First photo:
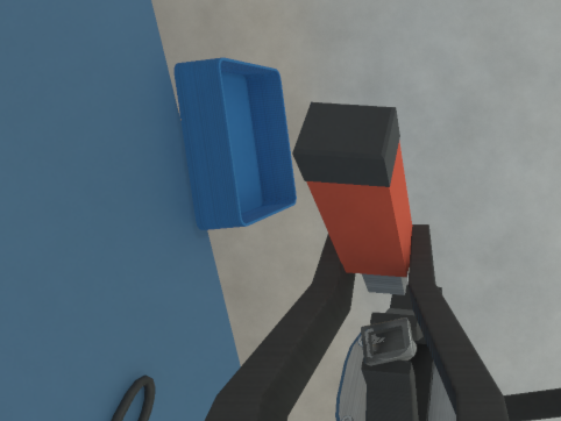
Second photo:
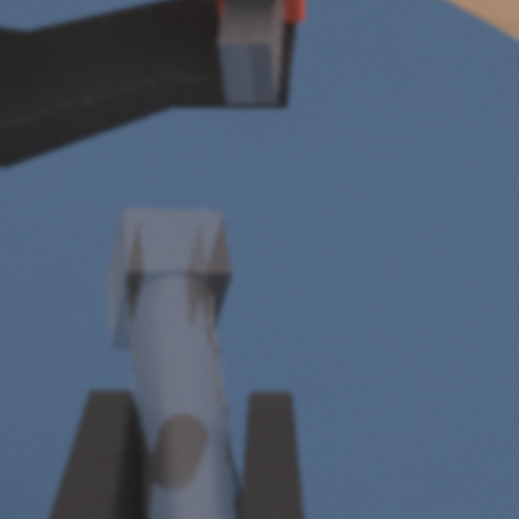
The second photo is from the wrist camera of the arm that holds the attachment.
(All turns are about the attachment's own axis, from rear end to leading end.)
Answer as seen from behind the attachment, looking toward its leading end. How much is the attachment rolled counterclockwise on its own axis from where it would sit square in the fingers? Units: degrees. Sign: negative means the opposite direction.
-17
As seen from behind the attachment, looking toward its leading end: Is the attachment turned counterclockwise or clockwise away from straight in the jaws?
clockwise
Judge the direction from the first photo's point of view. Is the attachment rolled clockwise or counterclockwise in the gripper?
counterclockwise
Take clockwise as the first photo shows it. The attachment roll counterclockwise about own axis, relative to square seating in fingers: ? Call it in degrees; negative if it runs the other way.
17
